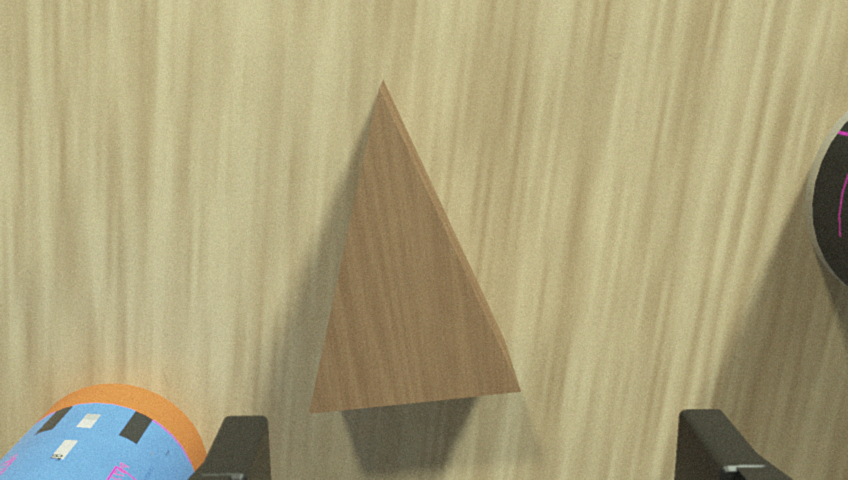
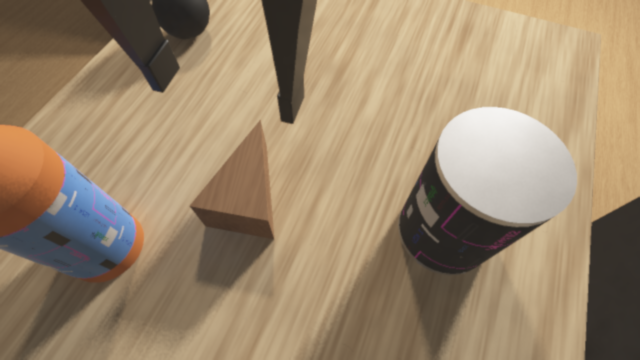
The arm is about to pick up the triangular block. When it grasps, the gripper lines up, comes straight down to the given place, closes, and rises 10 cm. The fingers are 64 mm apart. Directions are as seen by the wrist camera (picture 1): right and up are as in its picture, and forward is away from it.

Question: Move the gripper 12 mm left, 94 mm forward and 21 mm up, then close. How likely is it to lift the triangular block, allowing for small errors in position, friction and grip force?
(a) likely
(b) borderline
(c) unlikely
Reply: a

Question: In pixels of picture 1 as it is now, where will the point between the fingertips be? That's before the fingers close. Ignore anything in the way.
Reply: [407, 294]

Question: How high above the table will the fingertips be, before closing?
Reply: 37 mm
